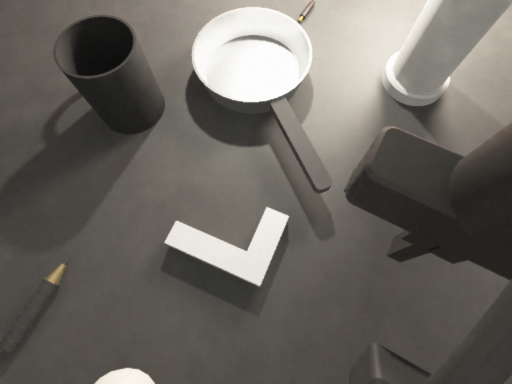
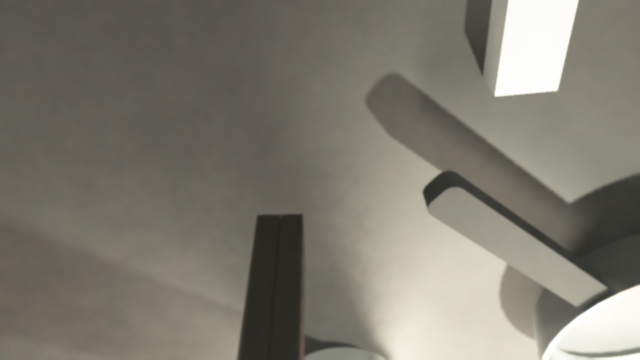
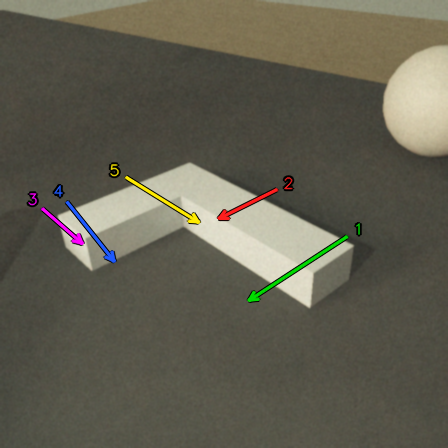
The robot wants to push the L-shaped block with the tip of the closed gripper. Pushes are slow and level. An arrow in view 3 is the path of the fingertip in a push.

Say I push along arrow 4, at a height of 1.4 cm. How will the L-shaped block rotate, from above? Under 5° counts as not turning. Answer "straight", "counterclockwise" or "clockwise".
counterclockwise
